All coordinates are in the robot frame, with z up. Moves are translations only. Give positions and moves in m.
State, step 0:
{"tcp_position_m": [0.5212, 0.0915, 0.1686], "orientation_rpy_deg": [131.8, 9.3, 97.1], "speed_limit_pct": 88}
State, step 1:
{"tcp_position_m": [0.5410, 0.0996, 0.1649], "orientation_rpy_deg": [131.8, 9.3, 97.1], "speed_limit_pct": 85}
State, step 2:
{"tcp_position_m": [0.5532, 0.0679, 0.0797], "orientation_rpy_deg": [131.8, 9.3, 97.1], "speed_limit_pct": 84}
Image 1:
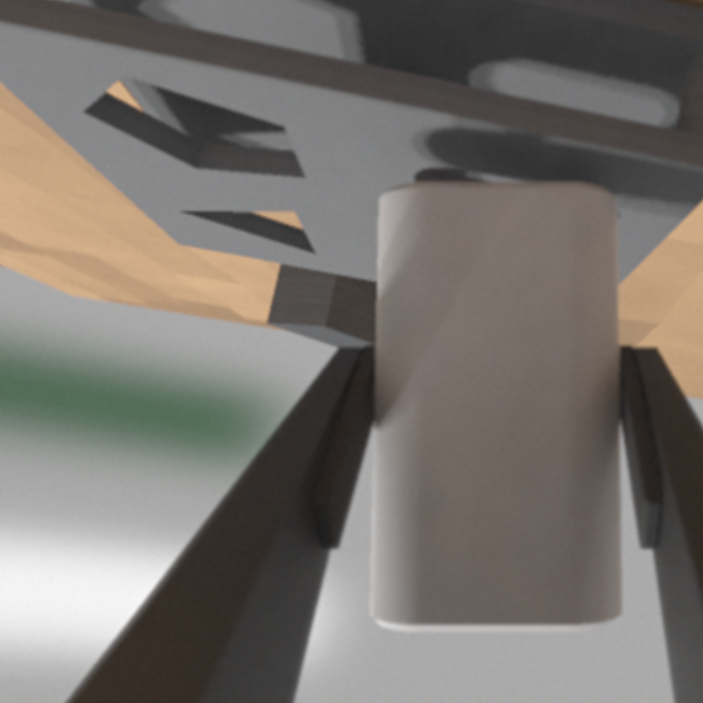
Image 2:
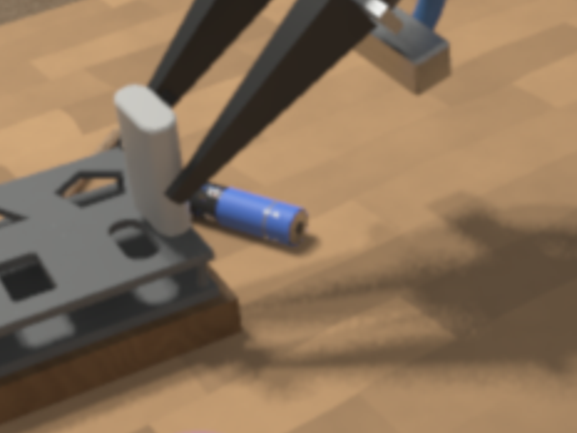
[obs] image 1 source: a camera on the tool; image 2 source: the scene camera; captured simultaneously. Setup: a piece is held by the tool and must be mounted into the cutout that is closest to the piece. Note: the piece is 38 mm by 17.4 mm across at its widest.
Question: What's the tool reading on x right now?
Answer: 0.5532
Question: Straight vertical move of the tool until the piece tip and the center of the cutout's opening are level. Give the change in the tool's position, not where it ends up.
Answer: [0.0000, 0.0000, -0.0063]
